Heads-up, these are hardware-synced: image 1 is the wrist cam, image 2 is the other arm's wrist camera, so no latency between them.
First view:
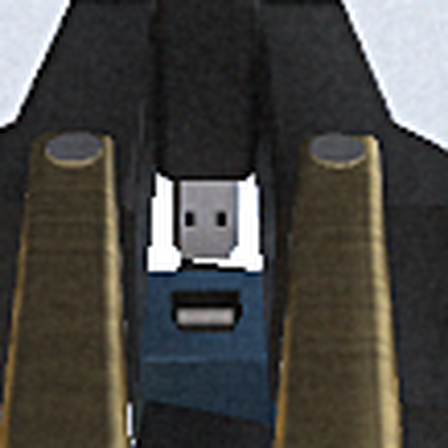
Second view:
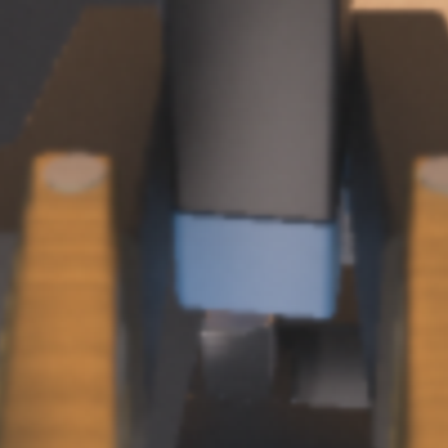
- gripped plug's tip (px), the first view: (205, 241)
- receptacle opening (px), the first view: (206, 310)
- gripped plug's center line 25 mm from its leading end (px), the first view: (207, 52)
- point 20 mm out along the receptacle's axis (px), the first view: (208, 167)
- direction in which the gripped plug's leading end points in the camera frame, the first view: [-0.04, 0.92, 0.40]
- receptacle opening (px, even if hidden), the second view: (265, 256)
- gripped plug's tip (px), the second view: (239, 304)
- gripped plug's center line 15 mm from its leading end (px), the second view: (242, 395)
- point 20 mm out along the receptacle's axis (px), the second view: (267, 382)
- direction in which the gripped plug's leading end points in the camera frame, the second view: [0.01, -0.85, -0.53]
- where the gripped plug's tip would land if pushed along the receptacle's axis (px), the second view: (238, 253)
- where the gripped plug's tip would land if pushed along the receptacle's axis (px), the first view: (204, 294)
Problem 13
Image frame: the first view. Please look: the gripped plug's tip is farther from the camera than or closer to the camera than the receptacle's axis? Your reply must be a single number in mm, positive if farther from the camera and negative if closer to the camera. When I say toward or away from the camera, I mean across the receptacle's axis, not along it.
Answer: +3.0
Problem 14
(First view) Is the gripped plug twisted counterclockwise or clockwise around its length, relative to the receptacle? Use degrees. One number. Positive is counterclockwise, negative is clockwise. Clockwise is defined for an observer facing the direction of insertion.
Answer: -1
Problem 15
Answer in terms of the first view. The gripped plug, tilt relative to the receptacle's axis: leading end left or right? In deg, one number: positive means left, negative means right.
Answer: 0
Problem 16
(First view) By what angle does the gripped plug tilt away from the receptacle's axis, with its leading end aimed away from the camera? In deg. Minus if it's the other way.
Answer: 0
